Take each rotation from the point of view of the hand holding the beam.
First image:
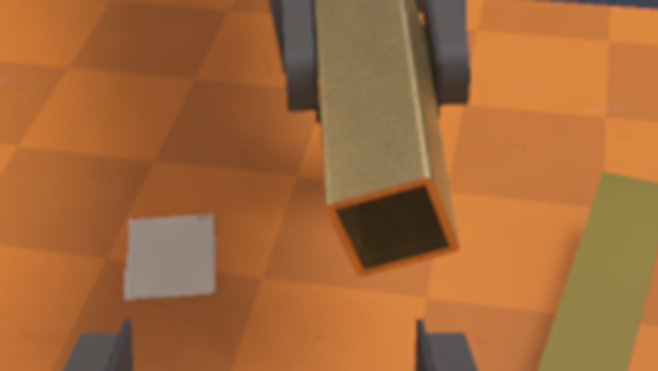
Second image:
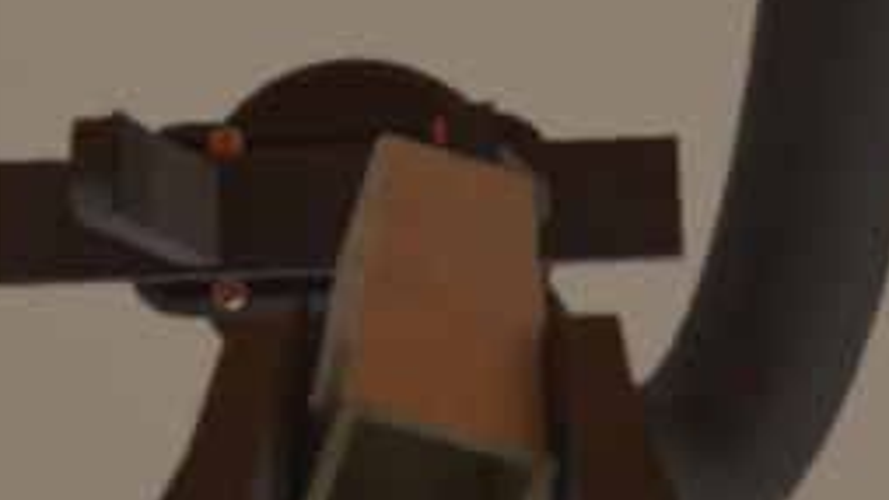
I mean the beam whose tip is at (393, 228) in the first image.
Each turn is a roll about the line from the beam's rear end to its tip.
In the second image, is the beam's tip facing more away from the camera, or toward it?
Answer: away
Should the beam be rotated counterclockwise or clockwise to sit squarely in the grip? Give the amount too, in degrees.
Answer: counterclockwise, 18 degrees
